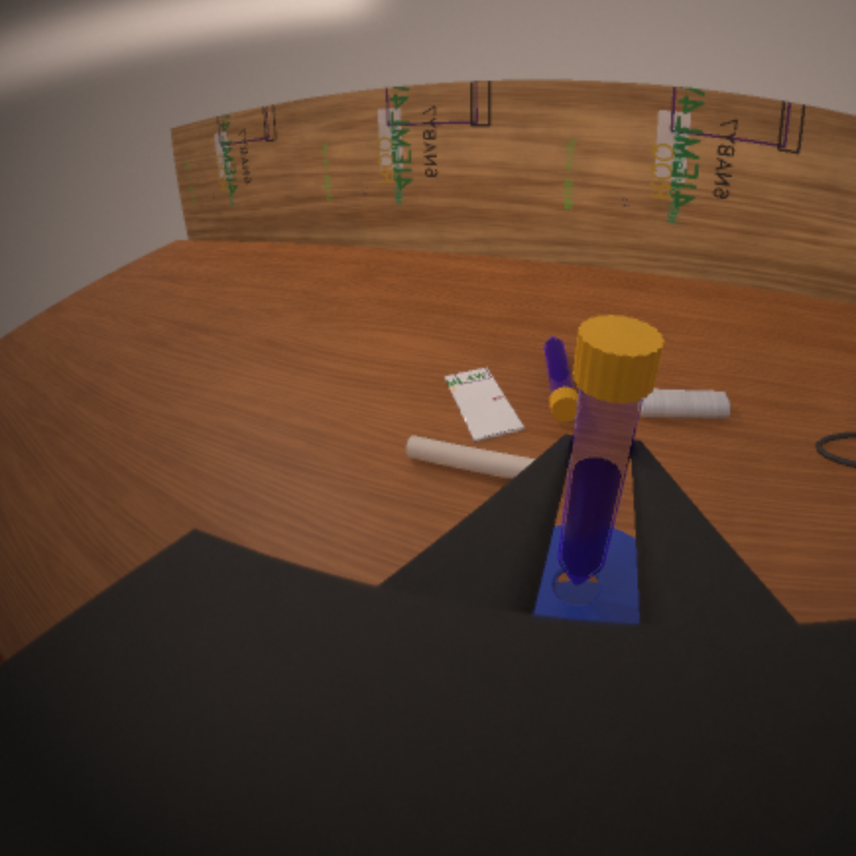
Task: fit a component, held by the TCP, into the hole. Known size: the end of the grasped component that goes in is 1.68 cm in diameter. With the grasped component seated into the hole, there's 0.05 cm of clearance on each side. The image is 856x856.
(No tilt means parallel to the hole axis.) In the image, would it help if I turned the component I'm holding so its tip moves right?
Yes
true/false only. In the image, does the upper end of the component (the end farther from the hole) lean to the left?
false
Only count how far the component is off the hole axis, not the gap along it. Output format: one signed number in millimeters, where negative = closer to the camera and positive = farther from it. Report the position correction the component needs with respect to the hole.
3
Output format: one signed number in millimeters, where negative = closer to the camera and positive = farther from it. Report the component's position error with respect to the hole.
-3
